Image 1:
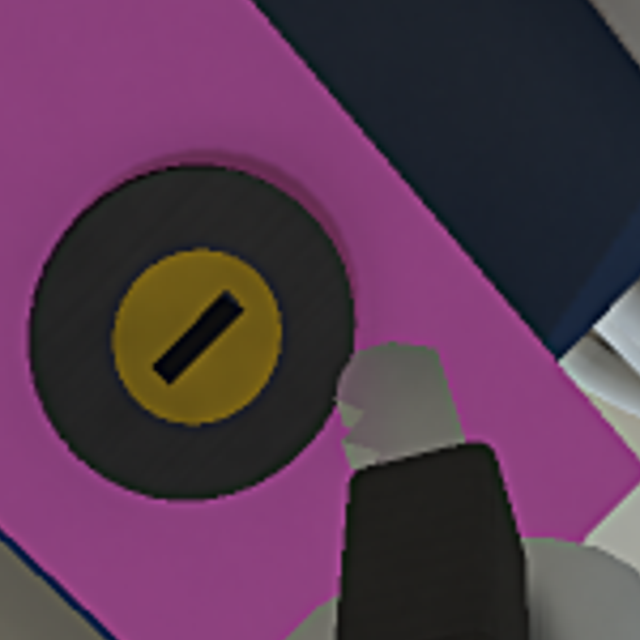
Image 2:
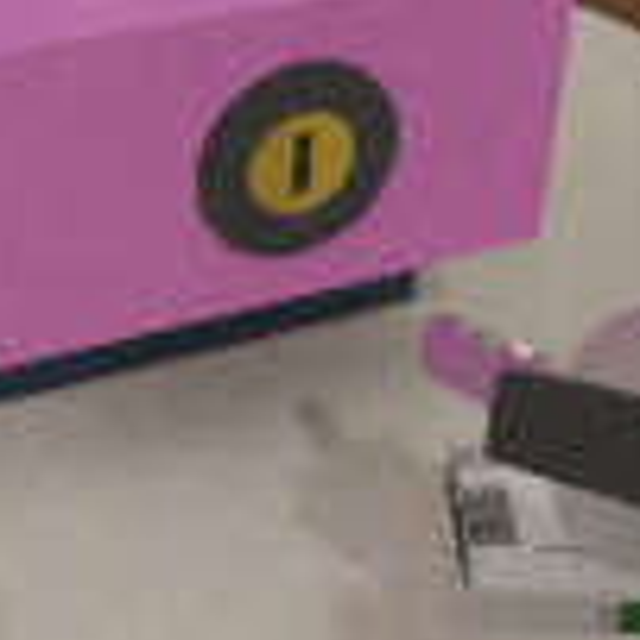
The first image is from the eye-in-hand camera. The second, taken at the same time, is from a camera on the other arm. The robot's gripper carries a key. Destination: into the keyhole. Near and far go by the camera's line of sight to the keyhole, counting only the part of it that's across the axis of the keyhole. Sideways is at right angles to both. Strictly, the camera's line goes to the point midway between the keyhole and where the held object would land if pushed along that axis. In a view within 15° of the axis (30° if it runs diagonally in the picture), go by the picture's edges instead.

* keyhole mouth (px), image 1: [198, 337]
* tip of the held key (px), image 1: [377, 359]
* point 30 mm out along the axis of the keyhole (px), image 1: [324, 418]
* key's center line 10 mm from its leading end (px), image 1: [394, 425]
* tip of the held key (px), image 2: [430, 333]
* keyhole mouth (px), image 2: [301, 163]
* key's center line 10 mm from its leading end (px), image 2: [472, 354]
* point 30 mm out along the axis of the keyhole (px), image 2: [419, 288]
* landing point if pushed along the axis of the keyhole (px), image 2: [306, 198]
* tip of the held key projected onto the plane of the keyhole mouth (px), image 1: [236, 281]
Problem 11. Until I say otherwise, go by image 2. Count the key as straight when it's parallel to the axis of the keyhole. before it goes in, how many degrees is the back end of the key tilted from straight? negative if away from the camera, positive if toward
+18°
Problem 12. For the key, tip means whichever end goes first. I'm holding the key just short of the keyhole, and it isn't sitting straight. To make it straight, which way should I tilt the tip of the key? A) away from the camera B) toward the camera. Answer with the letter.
B
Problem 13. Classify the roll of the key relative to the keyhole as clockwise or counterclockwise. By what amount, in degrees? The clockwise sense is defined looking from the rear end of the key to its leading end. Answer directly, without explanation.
22 deg clockwise
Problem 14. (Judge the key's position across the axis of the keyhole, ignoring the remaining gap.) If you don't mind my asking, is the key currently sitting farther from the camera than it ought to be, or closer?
farther
